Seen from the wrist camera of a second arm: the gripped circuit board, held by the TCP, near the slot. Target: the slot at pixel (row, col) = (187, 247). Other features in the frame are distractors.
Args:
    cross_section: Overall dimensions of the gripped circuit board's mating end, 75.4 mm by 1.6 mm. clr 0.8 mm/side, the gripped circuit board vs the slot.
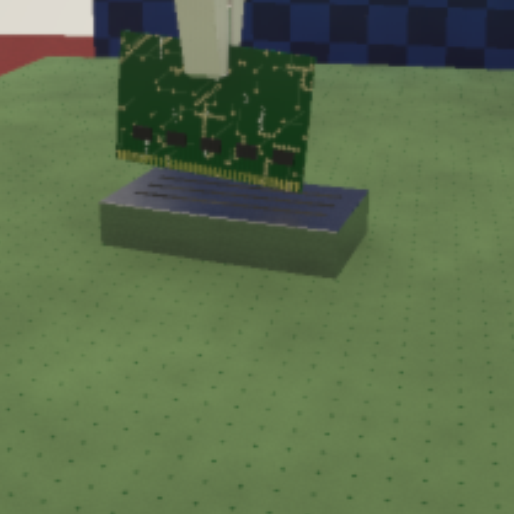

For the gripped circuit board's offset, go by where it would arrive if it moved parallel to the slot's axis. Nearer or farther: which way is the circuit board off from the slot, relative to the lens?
Nearer

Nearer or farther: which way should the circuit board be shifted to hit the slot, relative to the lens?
Farther

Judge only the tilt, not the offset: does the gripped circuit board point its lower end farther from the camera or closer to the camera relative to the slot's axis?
farther

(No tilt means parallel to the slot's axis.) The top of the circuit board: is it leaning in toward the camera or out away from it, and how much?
In toward the camera, 1.9 degrees

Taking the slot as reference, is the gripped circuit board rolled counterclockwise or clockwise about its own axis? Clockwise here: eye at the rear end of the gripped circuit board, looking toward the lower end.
counterclockwise

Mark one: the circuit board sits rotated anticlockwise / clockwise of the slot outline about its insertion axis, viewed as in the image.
anticlockwise

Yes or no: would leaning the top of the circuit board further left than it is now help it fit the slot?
yes

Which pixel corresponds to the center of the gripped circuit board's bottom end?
x=205, y=175

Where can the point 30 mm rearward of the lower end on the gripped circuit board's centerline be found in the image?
x=211, y=98

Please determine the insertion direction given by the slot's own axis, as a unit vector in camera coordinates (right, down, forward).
[0.01, 0.97, 0.24]

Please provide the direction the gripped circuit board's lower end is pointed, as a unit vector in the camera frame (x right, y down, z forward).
[-0.08, 0.96, 0.26]

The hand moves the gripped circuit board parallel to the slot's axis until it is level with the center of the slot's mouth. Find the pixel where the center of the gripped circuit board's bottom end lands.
x=206, y=198

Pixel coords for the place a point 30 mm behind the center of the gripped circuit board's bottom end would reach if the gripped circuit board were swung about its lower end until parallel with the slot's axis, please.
x=204, y=97

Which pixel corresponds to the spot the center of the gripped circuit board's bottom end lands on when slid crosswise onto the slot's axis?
x=246, y=164
